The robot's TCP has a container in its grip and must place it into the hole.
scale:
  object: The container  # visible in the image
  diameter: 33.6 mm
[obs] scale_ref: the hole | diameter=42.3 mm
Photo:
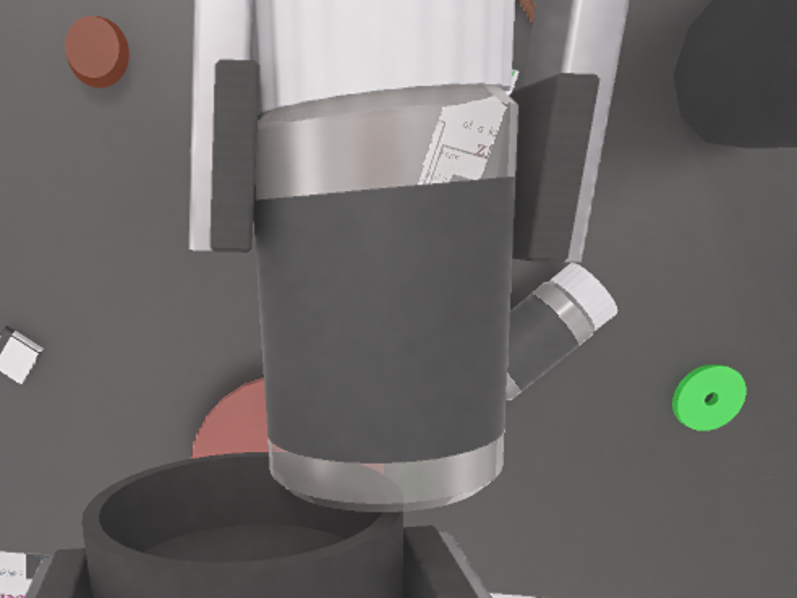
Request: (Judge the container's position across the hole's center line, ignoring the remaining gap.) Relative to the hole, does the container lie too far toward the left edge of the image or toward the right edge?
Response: It lies too far toward the right edge.
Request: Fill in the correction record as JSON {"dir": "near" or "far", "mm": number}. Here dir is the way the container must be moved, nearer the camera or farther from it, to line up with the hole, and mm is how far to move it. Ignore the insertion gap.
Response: {"dir": "near", "mm": 4.2}
